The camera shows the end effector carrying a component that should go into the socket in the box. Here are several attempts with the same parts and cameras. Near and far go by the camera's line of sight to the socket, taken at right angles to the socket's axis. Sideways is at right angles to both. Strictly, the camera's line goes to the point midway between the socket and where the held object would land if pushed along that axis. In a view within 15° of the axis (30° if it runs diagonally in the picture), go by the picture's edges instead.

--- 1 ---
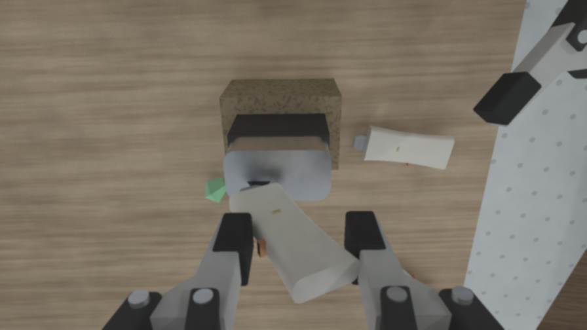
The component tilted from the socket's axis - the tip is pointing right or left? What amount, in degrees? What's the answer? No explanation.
Left, 27°
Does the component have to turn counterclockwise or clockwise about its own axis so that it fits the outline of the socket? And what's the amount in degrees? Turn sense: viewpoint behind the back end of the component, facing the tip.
0°
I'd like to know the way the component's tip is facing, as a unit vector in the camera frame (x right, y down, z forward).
[-0.46, -0.39, 0.80]

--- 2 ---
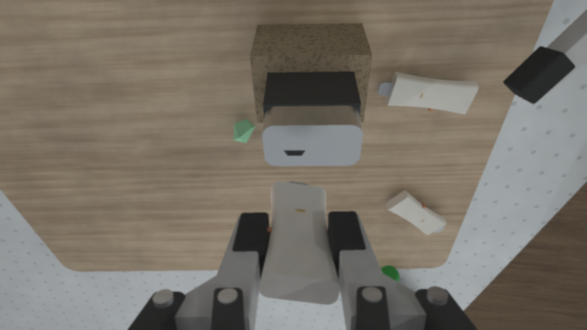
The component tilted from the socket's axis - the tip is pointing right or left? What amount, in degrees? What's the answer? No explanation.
Left, 1°
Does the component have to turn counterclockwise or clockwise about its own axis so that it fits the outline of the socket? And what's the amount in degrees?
Counterclockwise, 10°
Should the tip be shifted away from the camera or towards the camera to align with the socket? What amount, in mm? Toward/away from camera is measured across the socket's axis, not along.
Away, 0.1 mm
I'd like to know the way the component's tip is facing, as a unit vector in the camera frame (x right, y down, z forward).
[0.01, -0.44, 0.90]

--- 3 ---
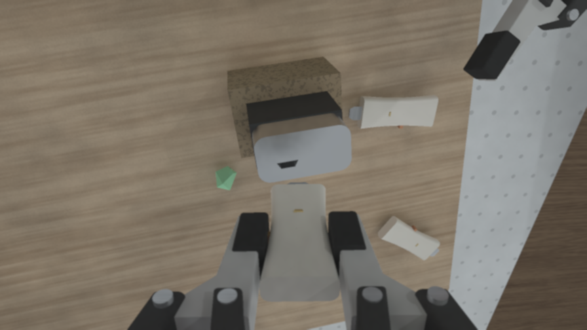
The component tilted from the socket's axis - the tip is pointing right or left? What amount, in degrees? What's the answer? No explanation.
Right, 8°
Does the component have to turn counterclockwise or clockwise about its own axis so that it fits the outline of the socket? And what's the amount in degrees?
Counterclockwise, 5°
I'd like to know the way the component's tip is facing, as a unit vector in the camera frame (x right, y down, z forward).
[0.01, -0.44, 0.90]

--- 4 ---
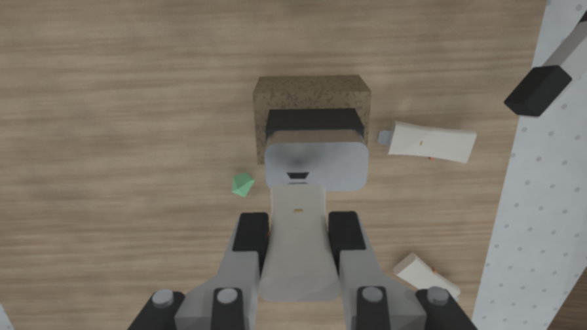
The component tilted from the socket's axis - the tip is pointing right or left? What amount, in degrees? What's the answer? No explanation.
0°
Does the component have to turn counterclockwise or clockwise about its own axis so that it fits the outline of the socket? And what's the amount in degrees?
0°
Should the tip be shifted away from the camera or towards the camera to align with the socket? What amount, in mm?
0.0 mm
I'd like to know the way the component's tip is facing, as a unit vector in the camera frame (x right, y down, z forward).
[0.01, -0.44, 0.90]

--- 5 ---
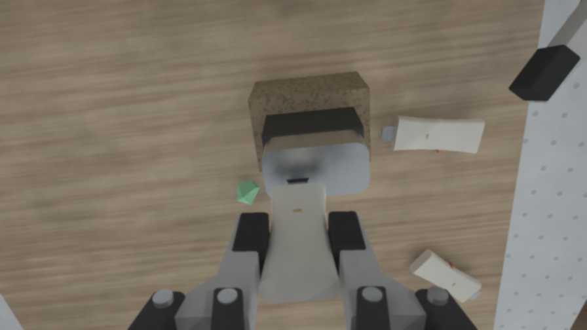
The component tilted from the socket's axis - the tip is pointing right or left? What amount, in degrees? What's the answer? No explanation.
0°
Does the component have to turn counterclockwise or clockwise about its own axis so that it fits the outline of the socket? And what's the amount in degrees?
0°
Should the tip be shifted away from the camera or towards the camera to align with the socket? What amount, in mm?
0.0 mm
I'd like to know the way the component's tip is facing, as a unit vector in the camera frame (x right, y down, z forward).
[0.01, -0.44, 0.90]

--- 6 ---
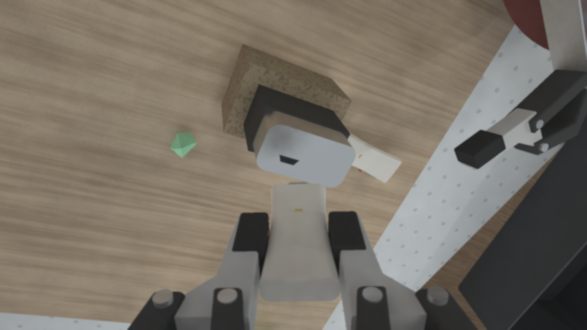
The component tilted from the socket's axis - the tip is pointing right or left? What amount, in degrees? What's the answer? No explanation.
Right, 9°
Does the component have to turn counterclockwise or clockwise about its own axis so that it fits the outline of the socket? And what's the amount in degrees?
Clockwise, 24°
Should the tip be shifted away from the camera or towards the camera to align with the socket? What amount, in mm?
Towards, 2.6 mm
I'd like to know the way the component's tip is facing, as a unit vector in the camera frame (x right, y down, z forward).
[0.01, -0.44, 0.90]

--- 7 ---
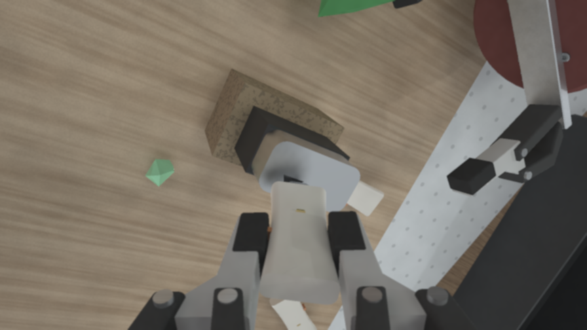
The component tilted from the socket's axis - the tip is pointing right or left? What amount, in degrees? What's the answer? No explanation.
Right, 16°
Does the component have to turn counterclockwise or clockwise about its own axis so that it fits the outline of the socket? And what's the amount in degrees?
Clockwise, 19°
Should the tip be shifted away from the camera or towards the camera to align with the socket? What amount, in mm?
Towards, 1.5 mm
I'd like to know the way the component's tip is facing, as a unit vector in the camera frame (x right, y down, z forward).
[0.01, -0.44, 0.90]
